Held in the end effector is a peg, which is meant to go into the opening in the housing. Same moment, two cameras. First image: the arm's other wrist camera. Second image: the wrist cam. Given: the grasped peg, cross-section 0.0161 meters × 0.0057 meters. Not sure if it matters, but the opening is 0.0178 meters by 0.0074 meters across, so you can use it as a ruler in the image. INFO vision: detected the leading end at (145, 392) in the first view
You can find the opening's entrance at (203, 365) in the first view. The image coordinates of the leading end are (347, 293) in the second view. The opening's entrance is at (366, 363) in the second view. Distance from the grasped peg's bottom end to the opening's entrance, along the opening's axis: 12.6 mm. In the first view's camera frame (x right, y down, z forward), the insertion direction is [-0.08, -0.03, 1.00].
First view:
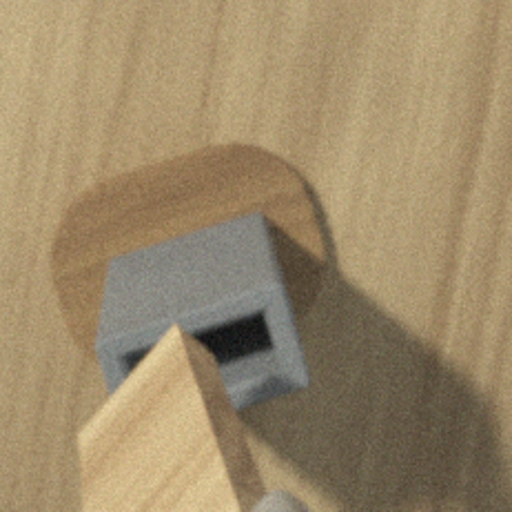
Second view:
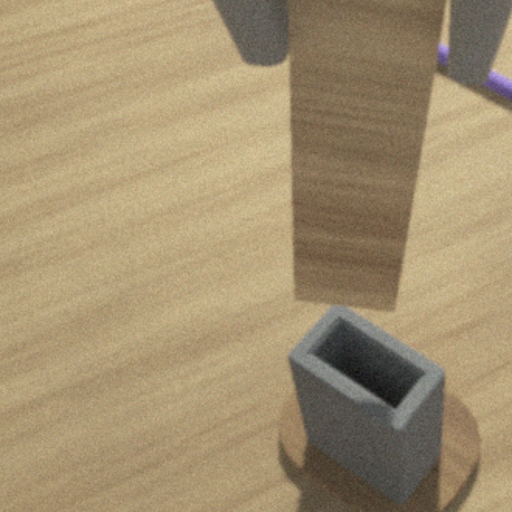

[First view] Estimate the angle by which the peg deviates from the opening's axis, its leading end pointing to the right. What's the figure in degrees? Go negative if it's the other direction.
-5.4
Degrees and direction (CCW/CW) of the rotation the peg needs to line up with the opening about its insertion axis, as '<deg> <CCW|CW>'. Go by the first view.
30.3 CW
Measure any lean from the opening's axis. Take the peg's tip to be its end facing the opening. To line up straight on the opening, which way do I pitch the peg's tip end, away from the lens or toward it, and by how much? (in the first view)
Toward the lens, 2.6°
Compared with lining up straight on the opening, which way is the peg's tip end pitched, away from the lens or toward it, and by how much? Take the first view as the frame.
Away from the lens, 2.6°
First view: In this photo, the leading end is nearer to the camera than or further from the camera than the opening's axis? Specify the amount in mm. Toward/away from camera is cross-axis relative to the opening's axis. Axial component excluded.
1.6 mm nearer
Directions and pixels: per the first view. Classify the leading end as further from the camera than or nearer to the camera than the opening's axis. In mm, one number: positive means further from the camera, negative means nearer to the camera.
-1.6
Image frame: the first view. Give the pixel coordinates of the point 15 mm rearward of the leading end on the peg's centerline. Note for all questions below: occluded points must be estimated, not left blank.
(156, 440)
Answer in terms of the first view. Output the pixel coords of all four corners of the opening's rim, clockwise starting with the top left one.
(125, 359), (264, 314), (281, 370), (143, 416)
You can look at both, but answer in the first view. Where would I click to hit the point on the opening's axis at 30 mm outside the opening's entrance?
(210, 471)
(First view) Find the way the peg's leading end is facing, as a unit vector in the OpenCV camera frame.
[-0.17, 0.01, 0.99]
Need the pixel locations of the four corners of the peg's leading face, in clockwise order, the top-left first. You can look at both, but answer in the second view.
(304, 277), (392, 287), (389, 309), (300, 298)
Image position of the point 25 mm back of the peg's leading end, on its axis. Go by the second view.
(353, 212)
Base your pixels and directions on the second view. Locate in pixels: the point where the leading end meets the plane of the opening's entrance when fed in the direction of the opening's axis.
(351, 329)
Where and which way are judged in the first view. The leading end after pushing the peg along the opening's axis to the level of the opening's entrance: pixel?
(147, 353)
